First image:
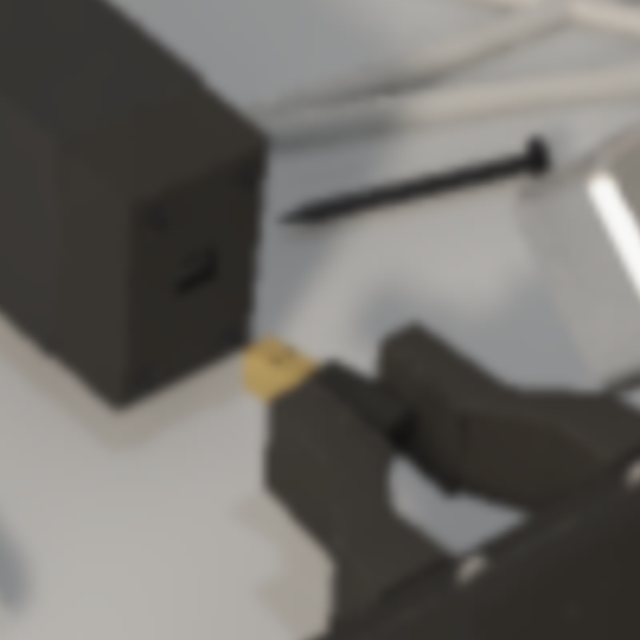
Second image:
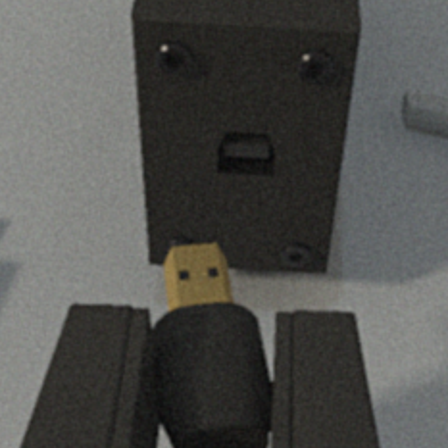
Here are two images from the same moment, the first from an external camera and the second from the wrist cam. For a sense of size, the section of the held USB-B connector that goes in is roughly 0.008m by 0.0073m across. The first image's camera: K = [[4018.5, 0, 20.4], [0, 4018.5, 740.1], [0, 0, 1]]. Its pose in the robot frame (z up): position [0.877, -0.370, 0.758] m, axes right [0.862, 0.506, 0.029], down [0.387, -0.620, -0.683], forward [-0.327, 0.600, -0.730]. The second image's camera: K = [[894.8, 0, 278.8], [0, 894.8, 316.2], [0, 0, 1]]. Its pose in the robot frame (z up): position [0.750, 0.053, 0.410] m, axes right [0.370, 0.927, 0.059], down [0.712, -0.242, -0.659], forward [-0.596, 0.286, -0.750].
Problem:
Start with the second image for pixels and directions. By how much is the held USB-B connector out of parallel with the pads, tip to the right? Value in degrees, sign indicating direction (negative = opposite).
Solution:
-10

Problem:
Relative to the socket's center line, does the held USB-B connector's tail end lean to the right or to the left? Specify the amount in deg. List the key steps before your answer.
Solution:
Tip at (195, 265)
20 mm back along its center line: (212, 381)
If it were straight, that would be at (182, 391)
The difference has a component of 29.8 px to the right
At about 8.84 px/mm, that's 29.8 / 8.84 = 3.4 mm
Its tail end leans asin(3.4 / 20) = 10° that way, so its tip points to the left
Answer: right, 10°

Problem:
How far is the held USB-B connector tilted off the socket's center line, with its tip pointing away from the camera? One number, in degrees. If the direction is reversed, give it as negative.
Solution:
5

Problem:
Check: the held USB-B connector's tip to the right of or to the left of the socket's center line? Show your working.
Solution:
Tip at (195, 265), socket at (246, 154)
Gap along the axis ≈ 22.4 mm
Pushed straight in, it lands at (206, 155)
Its miss has a component of 39.1 px to the left
Scale that way ≈ 6.91 px/mm
Offset = 39.1 / 6.91 = 5.7 mm
Answer: left

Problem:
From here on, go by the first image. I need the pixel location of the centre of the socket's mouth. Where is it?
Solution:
(197, 269)

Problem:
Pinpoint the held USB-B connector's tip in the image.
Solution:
(256, 359)

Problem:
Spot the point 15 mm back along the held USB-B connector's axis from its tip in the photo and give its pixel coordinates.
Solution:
(328, 398)

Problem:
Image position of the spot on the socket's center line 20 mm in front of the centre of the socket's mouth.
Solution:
(274, 335)

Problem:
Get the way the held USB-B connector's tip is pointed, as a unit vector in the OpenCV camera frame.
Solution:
[-0.73, -0.46, 0.51]

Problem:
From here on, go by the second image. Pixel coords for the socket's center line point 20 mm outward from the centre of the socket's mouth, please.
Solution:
(240, 251)

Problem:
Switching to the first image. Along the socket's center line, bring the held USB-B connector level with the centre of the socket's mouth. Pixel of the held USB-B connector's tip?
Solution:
(170, 285)
